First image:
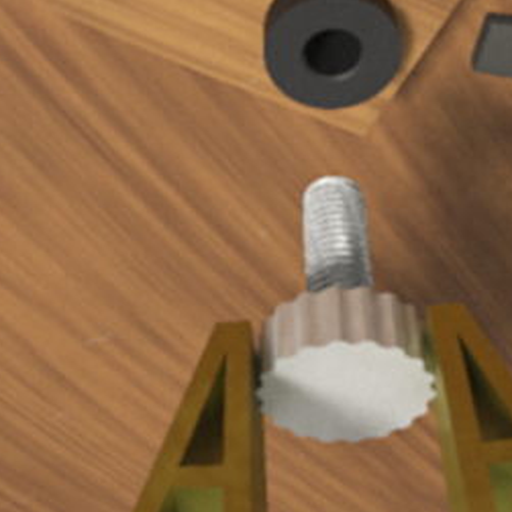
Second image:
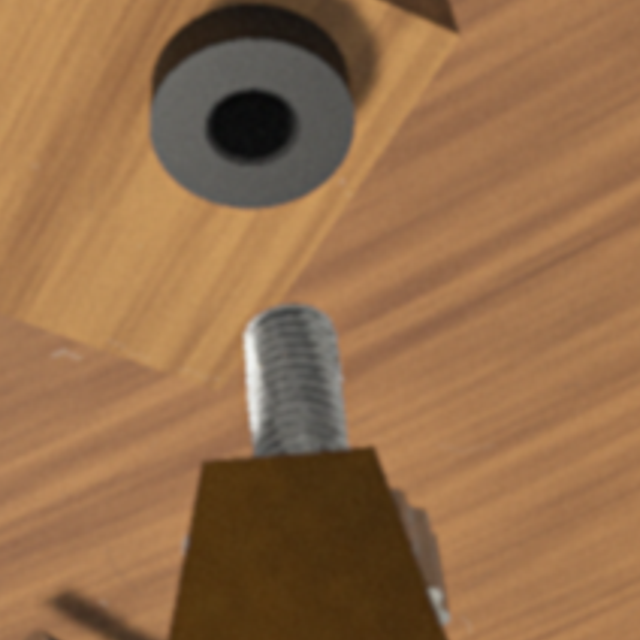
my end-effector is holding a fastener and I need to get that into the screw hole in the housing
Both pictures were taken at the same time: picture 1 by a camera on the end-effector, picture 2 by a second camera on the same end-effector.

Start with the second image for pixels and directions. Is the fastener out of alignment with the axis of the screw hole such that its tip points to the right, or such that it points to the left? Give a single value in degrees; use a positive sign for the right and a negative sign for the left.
0
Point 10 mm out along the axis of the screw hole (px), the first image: (337, 94)
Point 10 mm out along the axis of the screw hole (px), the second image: (255, 186)
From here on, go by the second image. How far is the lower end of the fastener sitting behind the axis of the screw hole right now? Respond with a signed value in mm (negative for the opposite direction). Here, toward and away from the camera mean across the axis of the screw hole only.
+1.7
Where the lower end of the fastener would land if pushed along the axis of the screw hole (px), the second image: (275, 140)
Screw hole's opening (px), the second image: (252, 128)
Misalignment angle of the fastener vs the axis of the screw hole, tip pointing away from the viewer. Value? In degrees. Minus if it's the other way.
-1
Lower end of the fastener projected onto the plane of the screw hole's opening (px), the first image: (322, 68)
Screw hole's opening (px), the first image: (333, 55)
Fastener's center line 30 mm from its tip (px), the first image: (345, 382)
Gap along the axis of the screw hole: 29.2 mm
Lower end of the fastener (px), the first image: (333, 197)
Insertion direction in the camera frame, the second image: [-0.10, -0.47, 0.88]
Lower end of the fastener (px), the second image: (291, 332)
